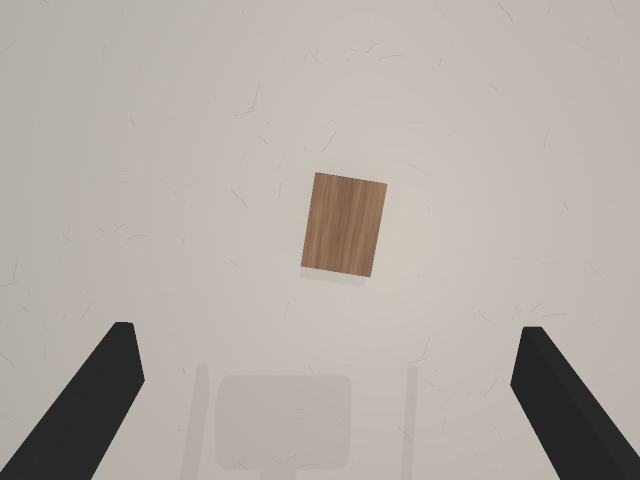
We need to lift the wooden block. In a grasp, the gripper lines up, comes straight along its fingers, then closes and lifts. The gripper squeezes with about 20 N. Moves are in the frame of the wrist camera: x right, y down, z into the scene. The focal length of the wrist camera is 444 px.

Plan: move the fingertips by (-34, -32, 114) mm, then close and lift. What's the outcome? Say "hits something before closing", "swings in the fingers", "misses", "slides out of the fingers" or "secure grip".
hits something before closing

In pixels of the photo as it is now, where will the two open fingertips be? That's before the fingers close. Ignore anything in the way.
(165, 229) and (346, 231)

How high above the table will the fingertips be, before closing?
2 mm
